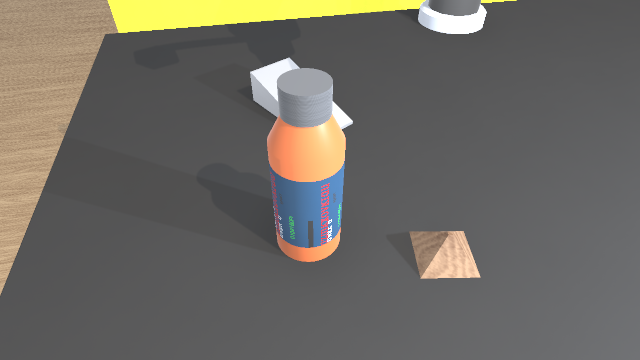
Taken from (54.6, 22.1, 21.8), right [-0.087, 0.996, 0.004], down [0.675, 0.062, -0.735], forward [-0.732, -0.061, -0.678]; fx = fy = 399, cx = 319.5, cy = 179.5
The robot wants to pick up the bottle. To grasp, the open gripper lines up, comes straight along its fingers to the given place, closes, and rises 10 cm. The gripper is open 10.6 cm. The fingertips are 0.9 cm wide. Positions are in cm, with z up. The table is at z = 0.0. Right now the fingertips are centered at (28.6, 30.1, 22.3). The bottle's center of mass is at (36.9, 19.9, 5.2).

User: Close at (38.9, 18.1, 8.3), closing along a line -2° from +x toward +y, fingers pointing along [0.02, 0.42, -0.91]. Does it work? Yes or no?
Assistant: No
